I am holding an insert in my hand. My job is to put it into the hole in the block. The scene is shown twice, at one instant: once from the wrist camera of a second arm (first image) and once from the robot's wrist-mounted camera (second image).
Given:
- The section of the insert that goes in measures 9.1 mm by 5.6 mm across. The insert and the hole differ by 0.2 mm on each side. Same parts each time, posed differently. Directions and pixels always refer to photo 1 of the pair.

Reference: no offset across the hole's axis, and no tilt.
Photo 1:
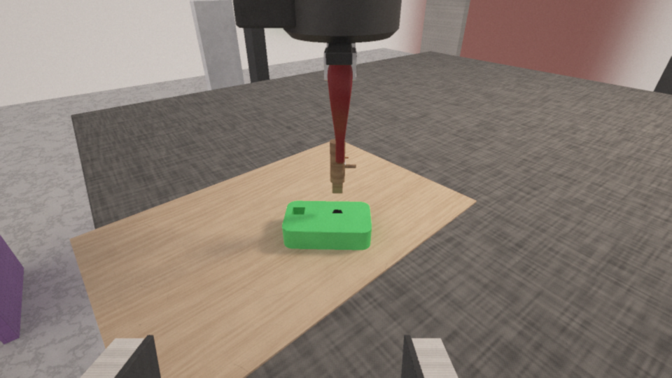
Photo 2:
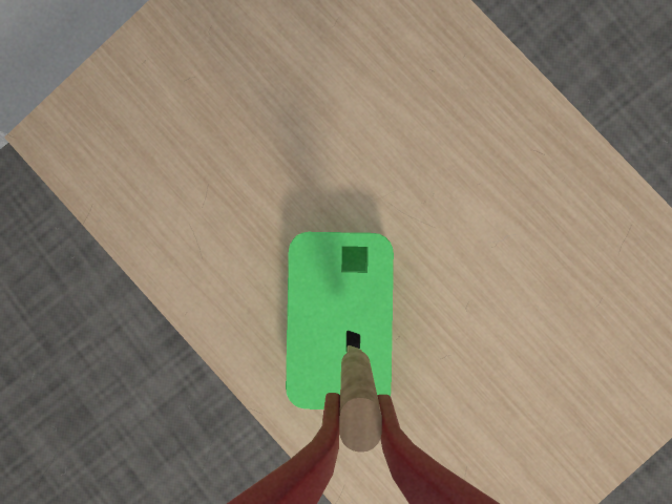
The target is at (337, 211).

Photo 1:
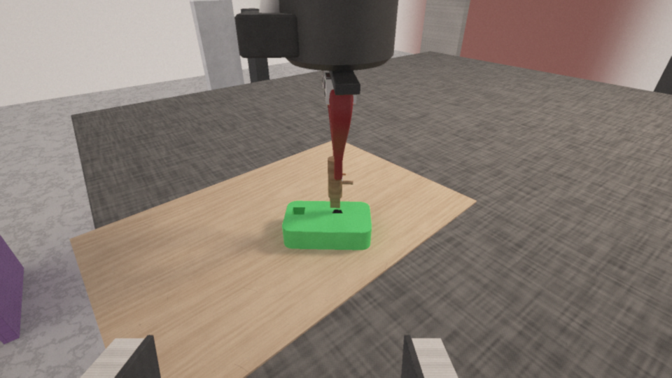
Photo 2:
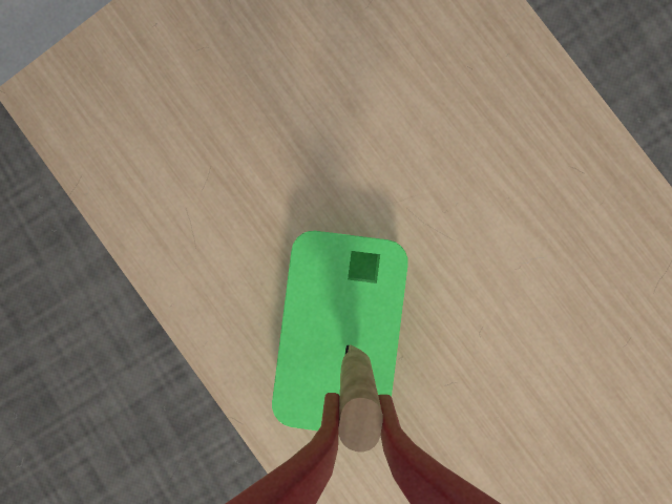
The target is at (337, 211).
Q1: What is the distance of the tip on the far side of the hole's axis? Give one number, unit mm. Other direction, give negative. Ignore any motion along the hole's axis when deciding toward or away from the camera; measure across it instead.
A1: 0
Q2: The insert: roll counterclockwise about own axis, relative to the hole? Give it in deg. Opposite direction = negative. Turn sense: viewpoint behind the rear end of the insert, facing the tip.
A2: -2
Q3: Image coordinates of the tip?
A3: (335, 206)

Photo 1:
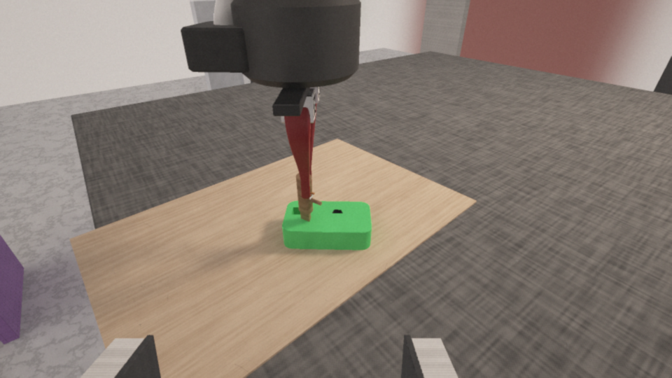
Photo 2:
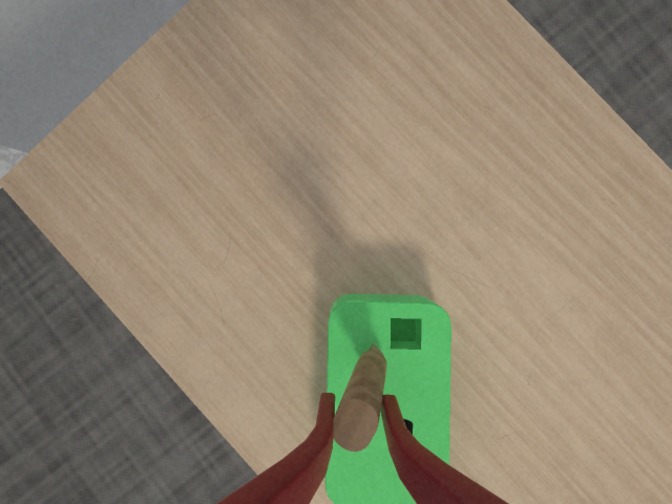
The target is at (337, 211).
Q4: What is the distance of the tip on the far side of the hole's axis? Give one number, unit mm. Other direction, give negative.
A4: -10
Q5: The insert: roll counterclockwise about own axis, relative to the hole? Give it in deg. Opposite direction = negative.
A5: -27
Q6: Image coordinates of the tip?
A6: (306, 218)

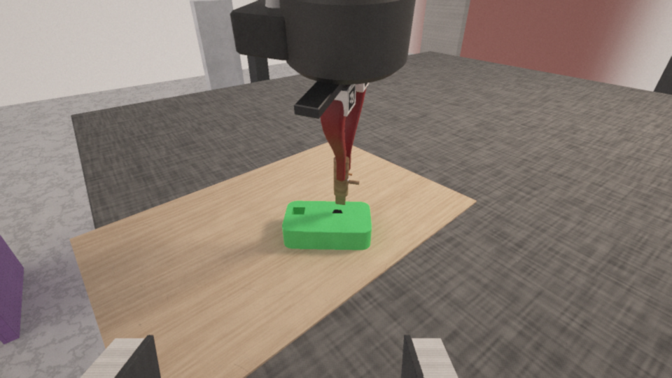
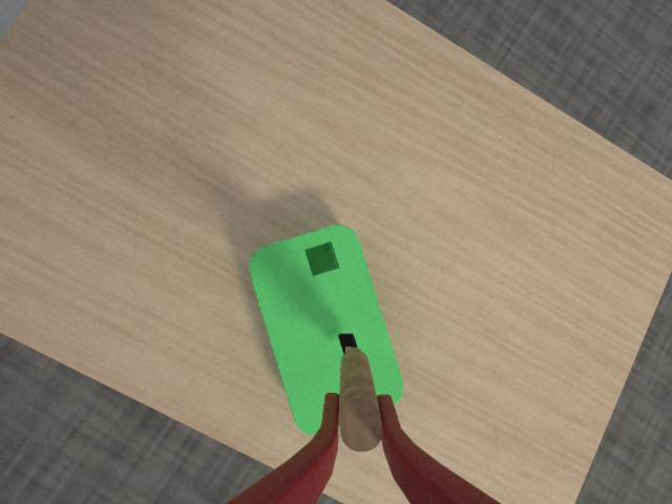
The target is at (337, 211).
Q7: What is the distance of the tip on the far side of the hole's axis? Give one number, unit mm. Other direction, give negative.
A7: 0
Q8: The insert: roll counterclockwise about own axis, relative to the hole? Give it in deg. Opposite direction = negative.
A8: -9
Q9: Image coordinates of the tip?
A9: (340, 202)
